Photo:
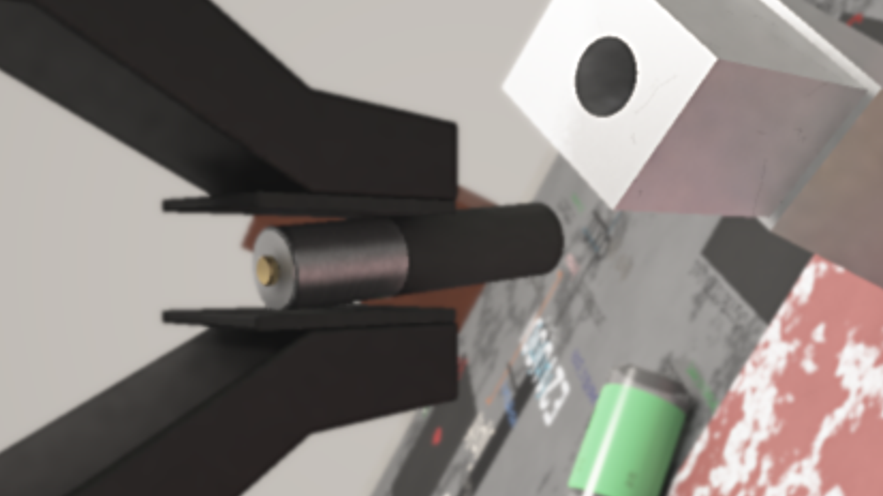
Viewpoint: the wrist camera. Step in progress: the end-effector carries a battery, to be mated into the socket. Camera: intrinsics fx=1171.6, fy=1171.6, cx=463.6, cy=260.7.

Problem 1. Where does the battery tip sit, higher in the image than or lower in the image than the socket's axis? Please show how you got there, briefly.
Tip at (540, 238), socket at (605, 76)
Gap along the axis ≈ 25.6 mm
Pushed straight in, it lands at (650, 240)
Its miss has a component of 158.6 px down in the image
Scale that way ≈ 6.27 px/mm
Offset = 158.6 / 6.27 = 25.3 mm
=> lower
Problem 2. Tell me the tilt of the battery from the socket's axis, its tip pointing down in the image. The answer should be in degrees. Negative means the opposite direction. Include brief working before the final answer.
Tip at (540, 238)
30 mm back along its center line: (368, 258)
If it were straight, that would be at (377, 235)
The difference has a component of 25.2 px down in the image
At about 7.93 px/mm, that's 25.2 / 7.93 = 3.2 mm
Its back end leans asin(3.2 / 30) = 6° that way, so its tip points up in the image
=> -6
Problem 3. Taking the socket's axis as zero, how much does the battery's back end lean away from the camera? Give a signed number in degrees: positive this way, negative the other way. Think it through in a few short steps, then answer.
If it were straight, the battery would be seen about 43° from end-on
It's seen about 46° from end-on
Its back end leans 46 - 43 = 3° away from the camera, so its tip points towards the camera
=> +3
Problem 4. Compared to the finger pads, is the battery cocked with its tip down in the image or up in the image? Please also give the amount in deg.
up, 6°
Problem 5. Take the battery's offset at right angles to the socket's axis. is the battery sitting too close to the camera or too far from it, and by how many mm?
too close to the camera, 12.8 mm
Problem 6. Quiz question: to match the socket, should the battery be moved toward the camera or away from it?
Away from it
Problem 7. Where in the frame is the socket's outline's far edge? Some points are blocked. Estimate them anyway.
(574, 75)
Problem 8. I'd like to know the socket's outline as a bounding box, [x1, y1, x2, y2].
[574, 35, 637, 117]
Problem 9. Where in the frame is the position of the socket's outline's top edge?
(609, 35)
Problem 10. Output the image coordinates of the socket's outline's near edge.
(637, 77)
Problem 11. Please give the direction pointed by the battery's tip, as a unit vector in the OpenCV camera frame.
[0.76, -0.10, 0.64]
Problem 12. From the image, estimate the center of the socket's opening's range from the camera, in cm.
19.5 cm
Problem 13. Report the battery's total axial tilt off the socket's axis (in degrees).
7°
